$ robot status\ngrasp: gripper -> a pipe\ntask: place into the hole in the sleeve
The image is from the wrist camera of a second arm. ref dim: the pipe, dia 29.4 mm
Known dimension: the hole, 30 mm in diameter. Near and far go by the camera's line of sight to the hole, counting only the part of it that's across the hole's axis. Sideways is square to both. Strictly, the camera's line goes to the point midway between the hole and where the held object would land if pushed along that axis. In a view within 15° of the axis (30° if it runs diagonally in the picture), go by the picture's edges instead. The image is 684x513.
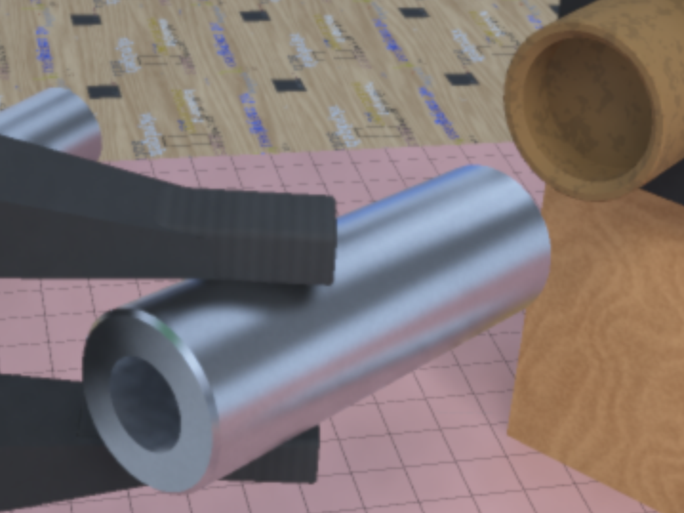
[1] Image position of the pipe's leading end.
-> (484, 241)
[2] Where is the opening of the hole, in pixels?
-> (580, 113)
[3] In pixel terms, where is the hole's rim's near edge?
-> (635, 79)
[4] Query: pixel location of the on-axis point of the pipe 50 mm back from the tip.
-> (307, 326)
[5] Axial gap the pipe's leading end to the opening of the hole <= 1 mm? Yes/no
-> No
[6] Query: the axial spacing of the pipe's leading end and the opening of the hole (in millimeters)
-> 35.2 mm
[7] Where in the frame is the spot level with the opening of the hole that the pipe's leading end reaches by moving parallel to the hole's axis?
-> (581, 180)
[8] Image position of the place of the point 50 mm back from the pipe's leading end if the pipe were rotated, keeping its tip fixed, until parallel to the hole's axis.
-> (314, 349)
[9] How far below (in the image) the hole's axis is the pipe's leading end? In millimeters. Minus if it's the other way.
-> 11.4
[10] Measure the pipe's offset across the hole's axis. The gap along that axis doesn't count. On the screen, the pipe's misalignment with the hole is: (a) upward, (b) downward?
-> (b) downward
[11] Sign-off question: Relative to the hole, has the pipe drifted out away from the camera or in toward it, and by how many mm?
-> Out away from the camera, 8.2 mm
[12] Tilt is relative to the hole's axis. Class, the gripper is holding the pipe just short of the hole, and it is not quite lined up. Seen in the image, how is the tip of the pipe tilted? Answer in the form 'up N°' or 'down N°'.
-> down 4°
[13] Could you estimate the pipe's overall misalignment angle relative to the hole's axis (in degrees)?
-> 5 degrees
